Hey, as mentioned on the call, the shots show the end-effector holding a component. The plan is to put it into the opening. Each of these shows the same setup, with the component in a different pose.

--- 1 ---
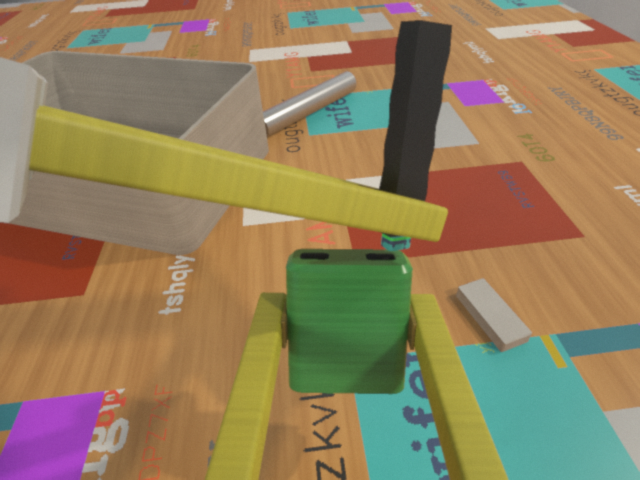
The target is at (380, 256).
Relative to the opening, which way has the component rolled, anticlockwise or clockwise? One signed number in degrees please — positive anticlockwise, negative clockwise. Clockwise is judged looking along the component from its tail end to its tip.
32

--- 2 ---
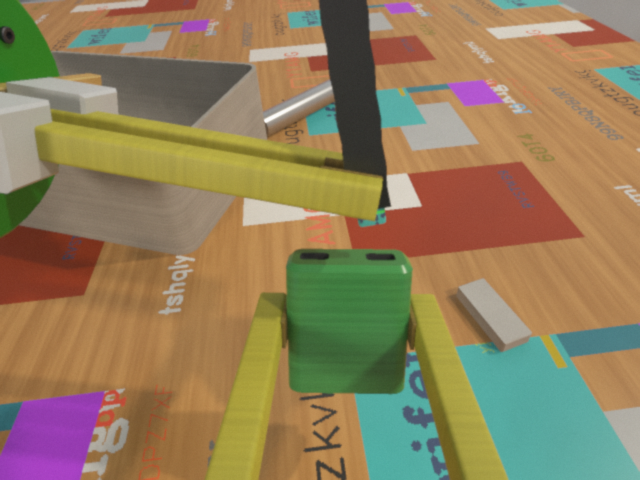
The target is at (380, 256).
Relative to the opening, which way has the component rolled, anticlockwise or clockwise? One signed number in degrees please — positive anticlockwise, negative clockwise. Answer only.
1
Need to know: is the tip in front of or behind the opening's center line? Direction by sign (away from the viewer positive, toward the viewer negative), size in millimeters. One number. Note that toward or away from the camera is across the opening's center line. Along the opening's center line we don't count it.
-1.3

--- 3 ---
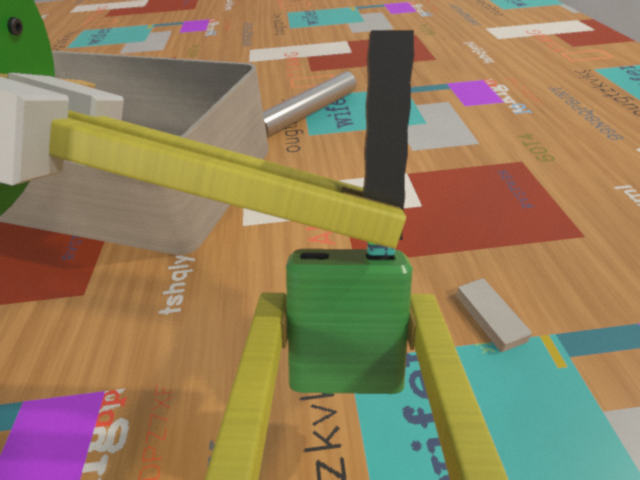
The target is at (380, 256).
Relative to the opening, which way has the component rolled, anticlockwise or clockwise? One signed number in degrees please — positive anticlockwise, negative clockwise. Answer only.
0
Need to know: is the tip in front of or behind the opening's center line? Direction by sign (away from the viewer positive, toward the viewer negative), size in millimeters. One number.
0.0

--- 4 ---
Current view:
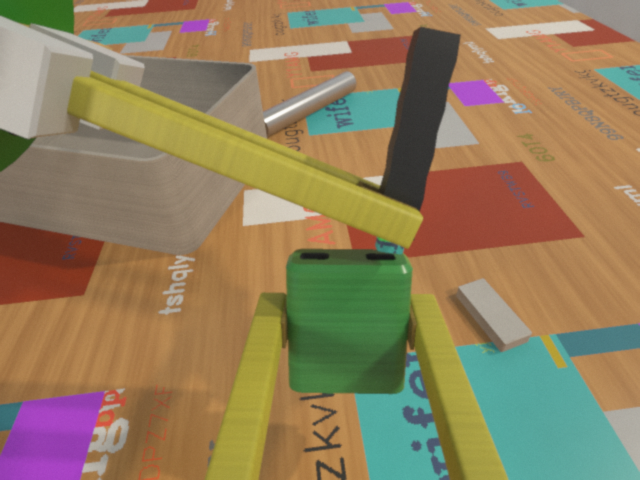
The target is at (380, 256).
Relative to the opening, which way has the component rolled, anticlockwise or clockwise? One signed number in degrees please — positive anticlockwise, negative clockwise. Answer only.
4
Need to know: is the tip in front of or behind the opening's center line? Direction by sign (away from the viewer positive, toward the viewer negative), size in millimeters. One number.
-0.1

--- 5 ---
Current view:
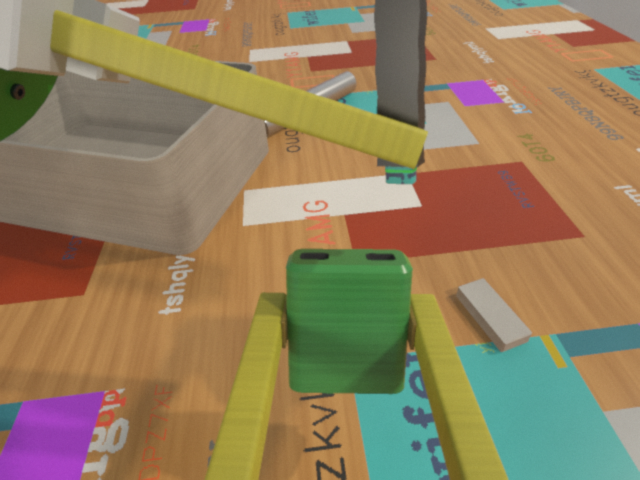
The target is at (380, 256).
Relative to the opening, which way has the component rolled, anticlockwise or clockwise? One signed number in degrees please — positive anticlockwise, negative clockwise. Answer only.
-25
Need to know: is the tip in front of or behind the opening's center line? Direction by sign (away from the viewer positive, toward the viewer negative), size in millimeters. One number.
-0.8

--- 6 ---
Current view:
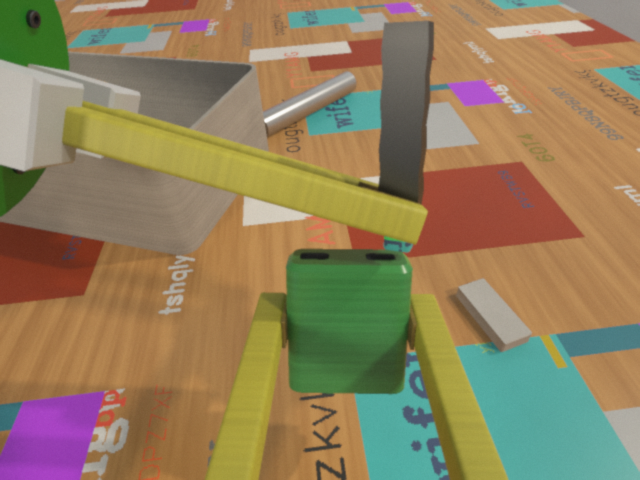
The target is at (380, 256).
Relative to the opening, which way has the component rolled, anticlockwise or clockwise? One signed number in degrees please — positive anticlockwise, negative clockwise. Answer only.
-22

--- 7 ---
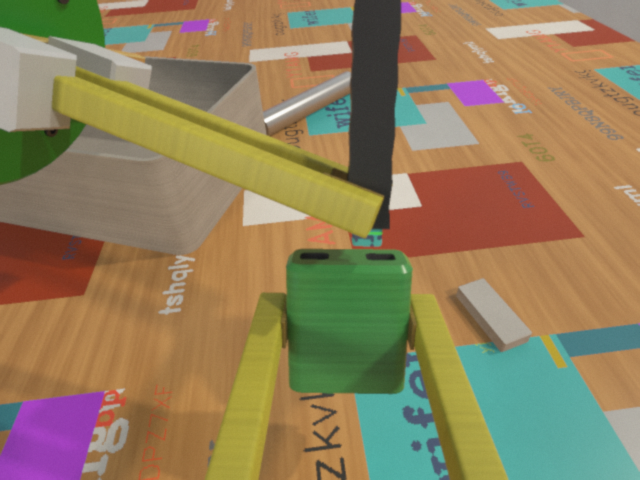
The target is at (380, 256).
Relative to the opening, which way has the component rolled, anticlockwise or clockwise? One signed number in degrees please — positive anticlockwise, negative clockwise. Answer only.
1
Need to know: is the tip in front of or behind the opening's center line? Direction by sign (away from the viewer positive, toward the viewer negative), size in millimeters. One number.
-10.0

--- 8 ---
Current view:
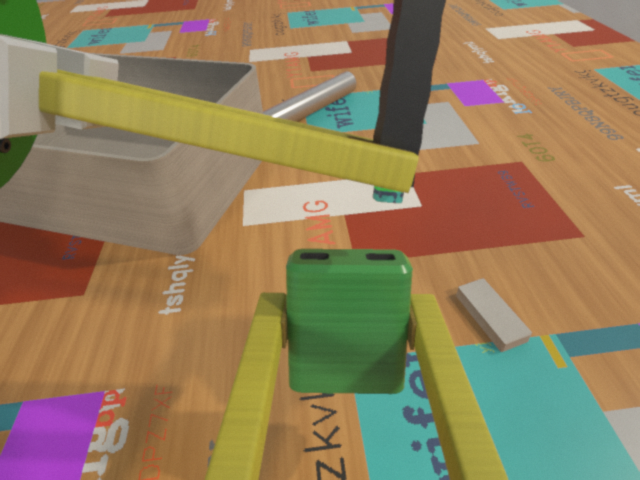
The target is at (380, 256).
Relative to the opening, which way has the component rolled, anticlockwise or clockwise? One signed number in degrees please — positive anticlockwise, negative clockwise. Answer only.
10
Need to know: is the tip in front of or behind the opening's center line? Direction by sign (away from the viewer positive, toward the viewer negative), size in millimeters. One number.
-1.4
